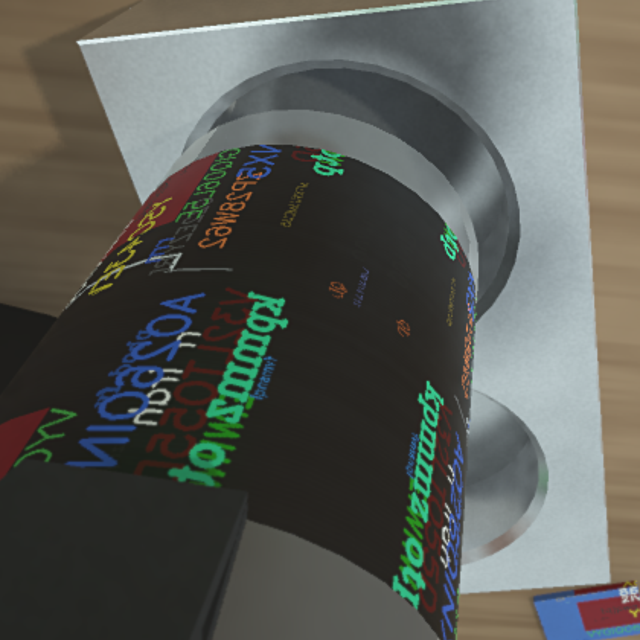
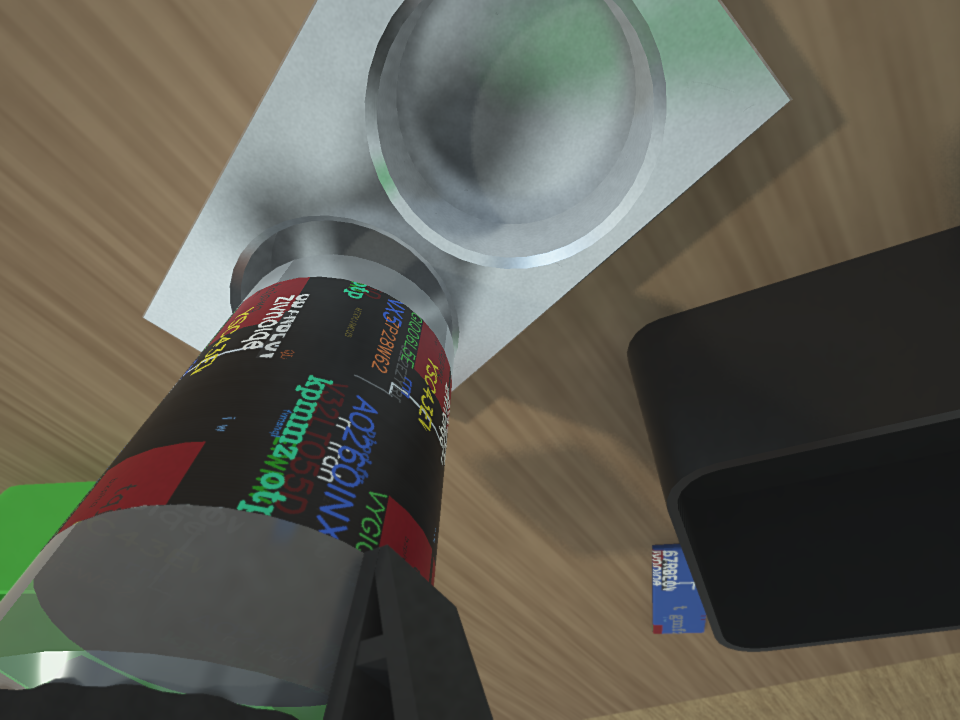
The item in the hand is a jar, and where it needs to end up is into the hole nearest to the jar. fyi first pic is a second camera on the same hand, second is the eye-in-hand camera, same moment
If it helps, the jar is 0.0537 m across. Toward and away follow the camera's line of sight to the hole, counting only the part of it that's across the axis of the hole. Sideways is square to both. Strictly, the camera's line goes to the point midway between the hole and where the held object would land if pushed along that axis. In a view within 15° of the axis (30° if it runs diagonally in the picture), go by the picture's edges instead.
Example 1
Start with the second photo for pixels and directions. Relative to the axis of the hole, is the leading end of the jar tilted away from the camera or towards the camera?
away
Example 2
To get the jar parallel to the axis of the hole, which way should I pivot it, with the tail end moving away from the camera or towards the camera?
away
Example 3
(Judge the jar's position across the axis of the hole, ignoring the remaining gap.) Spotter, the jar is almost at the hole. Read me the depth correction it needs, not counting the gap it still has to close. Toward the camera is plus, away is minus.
+0.6 mm
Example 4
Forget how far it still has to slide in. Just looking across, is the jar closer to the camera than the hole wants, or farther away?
farther away
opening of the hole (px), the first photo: (349, 227)
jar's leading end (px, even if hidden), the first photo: (321, 250)
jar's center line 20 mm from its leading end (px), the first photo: (294, 327)
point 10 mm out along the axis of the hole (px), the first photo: (339, 257)
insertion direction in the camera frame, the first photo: [-0.01, -0.52, 0.85]
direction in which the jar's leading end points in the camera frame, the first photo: [0.01, -0.57, 0.82]
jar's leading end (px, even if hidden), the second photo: (350, 348)
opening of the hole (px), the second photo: (345, 325)
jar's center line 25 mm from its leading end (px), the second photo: (325, 413)
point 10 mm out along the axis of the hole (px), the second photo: (334, 347)
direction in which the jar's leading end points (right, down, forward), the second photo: [0.01, -0.57, 0.82]
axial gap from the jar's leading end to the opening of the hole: 0.0069 m
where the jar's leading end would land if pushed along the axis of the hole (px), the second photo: (357, 333)
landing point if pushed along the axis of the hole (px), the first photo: (329, 230)
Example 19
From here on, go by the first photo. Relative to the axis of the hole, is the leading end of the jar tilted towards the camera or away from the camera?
towards
